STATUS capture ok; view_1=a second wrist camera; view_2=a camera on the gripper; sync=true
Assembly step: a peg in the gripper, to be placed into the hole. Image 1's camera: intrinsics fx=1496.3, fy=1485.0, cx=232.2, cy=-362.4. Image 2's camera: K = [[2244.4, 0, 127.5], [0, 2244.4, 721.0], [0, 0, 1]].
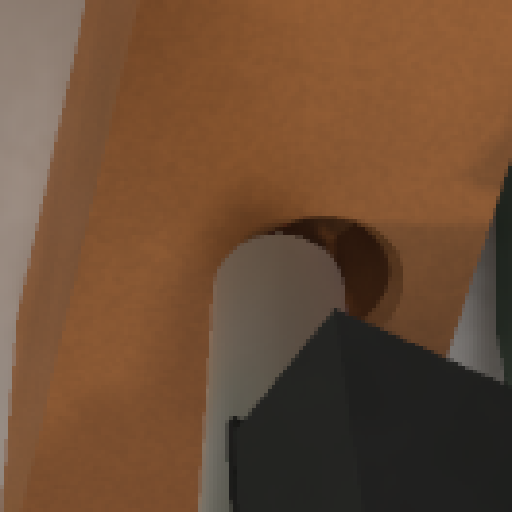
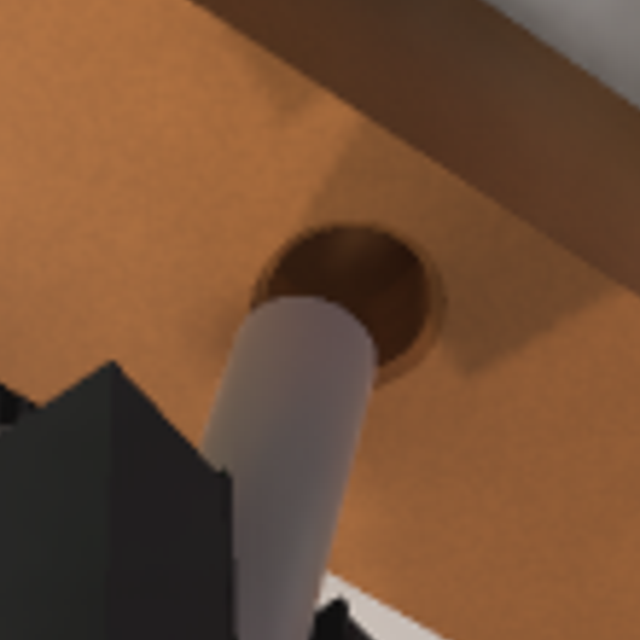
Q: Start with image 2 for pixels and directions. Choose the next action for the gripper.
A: Tilt the peg's back end 9.8 degrees right and 2.2 degrees closer to the camera, pivoting on its tip. Move the peg 0.0033 m right and 0.0025 m closer to the camera. Then slide it straight in.

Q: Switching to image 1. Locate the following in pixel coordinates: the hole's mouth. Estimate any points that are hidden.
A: [319, 286]

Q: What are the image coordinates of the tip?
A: [279, 288]

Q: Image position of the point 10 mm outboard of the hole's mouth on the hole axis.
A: [336, 377]

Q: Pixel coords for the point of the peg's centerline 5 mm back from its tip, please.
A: [279, 326]

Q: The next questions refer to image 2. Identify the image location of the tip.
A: [305, 354]

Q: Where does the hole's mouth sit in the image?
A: [348, 308]

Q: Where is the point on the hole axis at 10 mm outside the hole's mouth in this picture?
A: [351, 378]

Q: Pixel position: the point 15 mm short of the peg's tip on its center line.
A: [271, 472]

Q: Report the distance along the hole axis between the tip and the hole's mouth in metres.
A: 0.0022 m

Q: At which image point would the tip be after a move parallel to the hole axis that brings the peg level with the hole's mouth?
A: [305, 339]

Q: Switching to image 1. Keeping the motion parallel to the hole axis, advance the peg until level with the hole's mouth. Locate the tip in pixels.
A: [276, 270]
